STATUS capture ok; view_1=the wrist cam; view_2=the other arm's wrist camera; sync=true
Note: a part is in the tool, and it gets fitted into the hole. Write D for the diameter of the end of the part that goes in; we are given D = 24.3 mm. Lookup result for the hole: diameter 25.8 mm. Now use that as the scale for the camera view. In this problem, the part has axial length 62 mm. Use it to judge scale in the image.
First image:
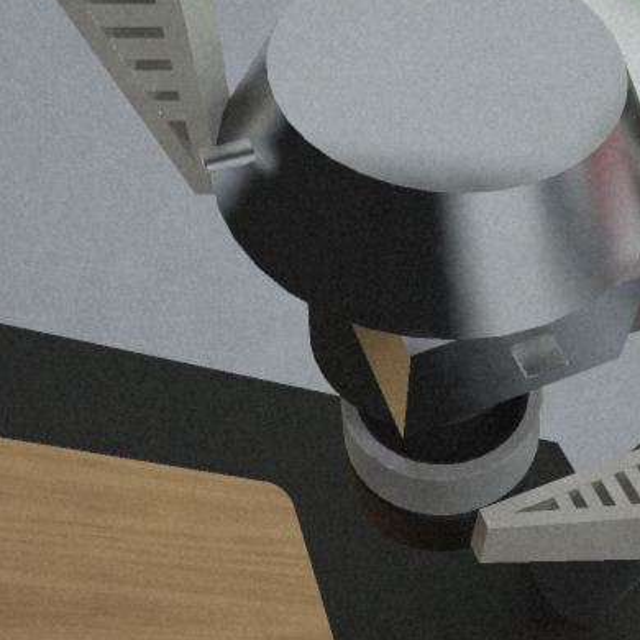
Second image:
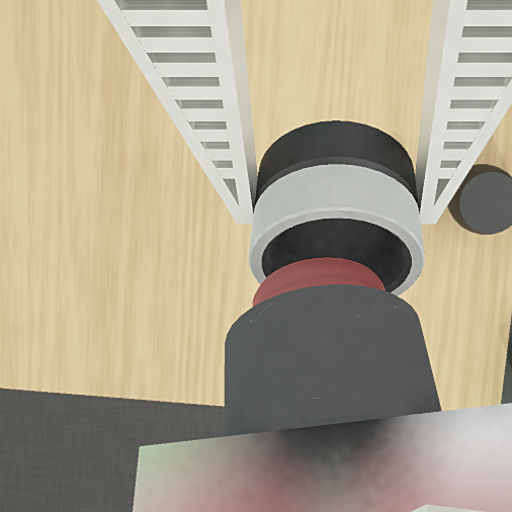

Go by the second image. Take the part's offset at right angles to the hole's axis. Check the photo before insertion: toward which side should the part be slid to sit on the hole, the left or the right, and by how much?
The right, 3.2 mm

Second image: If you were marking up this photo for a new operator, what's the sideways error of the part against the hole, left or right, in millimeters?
Left, 3.2 mm

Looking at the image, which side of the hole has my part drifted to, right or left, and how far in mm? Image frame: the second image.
Left, 3.2 mm

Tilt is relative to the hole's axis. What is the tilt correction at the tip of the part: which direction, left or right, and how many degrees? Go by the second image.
Right, 6°

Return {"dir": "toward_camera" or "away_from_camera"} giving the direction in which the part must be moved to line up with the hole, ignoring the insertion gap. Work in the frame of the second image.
{"dir": "toward_camera"}

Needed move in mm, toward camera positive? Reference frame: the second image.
2.6 mm

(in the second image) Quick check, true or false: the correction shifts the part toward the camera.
True

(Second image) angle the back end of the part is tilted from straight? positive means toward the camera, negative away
+2°

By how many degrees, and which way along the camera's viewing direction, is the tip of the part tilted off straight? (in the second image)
2° away from the camera
